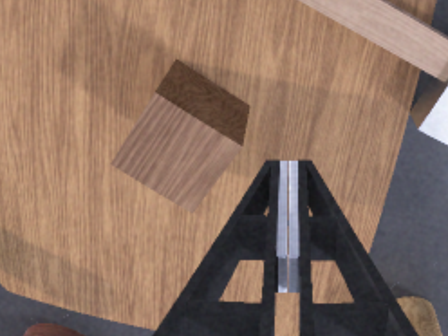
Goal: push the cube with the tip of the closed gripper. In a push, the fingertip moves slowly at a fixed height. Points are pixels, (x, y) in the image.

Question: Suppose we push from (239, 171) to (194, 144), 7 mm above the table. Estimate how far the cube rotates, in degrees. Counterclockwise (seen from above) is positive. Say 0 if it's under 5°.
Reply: -35
